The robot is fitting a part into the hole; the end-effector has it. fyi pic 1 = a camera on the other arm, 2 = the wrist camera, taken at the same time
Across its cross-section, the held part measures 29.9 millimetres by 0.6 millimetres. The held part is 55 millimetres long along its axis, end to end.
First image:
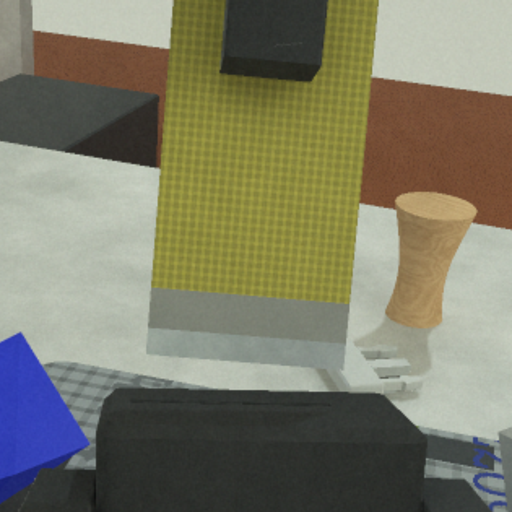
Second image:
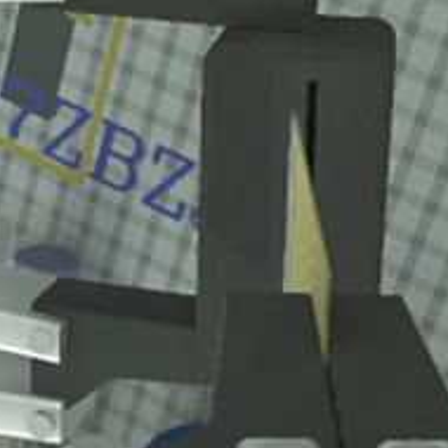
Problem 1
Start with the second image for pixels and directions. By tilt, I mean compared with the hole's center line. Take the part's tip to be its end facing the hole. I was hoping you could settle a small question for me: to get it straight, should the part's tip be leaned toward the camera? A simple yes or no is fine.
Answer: No

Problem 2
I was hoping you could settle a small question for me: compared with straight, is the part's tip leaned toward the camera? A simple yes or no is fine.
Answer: Yes

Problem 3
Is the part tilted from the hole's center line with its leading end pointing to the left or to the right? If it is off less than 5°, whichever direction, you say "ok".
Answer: Left

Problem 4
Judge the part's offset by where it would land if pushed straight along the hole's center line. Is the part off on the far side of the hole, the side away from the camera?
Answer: Yes

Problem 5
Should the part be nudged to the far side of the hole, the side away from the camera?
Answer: No

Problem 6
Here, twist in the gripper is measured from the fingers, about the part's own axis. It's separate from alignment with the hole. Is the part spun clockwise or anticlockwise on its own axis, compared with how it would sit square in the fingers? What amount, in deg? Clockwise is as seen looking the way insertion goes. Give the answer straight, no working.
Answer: 0°

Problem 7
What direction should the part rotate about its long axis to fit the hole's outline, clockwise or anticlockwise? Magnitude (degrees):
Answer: 0°

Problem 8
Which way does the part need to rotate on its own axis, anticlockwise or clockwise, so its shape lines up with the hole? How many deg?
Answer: 0°
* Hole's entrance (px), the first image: [229, 402]
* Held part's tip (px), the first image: [244, 362]
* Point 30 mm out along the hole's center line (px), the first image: [237, 203]
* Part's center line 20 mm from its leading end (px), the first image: [256, 228]
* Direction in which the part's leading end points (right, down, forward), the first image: [-0.08, 0.99, 0.09]
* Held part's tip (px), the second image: [288, 214]
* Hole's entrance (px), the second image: [308, 188]
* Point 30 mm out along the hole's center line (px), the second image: [290, 259]
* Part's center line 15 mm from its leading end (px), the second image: [295, 258]
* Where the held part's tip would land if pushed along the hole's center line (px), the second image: [292, 200]
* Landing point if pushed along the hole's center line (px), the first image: [243, 406]

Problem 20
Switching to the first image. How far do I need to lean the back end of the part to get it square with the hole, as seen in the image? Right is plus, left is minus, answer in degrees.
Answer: -3°

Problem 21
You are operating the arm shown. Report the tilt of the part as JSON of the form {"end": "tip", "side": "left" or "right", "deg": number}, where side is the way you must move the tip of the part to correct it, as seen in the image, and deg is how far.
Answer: {"end": "tip", "side": "right", "deg": 3}
